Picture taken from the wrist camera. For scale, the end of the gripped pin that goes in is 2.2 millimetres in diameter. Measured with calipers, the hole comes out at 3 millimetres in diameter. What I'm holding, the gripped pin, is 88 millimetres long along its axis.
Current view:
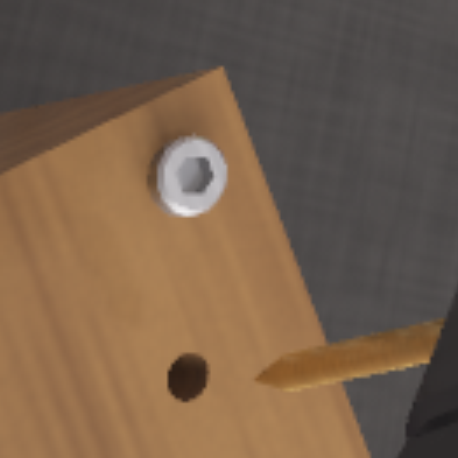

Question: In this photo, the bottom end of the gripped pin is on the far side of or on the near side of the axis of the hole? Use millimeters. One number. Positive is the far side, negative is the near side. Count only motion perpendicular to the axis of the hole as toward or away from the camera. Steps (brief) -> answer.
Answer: Tip at (256, 379), hole at (188, 376)
Gap along the axis ≈ 8.8 mm
Pushed straight in, it lands at (182, 379)
Its miss has a component of 5.7 px to the near side
Scale that way ≈ 14.08 px/mm
Offset = 5.7 / 14.08 = 0.4 mm
So: -0.4
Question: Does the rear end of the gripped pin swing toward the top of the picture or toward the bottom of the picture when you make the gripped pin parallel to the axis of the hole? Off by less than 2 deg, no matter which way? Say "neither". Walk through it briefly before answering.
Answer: Tip at (256, 379)
10 mm back along its center line: (360, 356)
If it were straight, that would be at (351, 379)
The difference has a component of 22.8 px toward the top of the picture
At about 18.62 px/mm, that's 22.8 / 18.62 = 1.2 mm
Its rear end leans asin(1.2 / 10) = 7° that way, so its tip points toward the bottom of the picture
So: down
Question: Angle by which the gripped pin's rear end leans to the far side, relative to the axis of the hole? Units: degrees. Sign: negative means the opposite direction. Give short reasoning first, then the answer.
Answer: If it were straight, the gripped pin would be seen about 32° from end-on
It's seen about 36° from end-on
Its rear end leans 36 - 32 = 4° to the far side, so its tip points to the near side
So: 4
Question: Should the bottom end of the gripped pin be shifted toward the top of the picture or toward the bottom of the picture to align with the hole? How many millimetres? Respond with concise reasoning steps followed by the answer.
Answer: Tip at (256, 379), hole at (188, 376)
Gap along the axis ≈ 8.8 mm
Pushed straight in, it lands at (182, 379)
Its miss has a component of 2.5 px toward the bottom of the picture
Scale that way ≈ 16.77 px/mm
Offset = 2.5 / 16.77 = 0.1 mm
So: up, 0.1 mm
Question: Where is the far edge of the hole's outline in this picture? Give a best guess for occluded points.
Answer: (208, 376)
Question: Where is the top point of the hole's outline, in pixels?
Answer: (191, 352)
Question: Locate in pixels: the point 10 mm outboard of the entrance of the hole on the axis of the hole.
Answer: (273, 376)
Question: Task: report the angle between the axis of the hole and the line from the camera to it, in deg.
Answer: 30 deg
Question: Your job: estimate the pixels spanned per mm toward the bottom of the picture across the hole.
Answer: 16.7
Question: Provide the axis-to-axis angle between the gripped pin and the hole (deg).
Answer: 8 deg
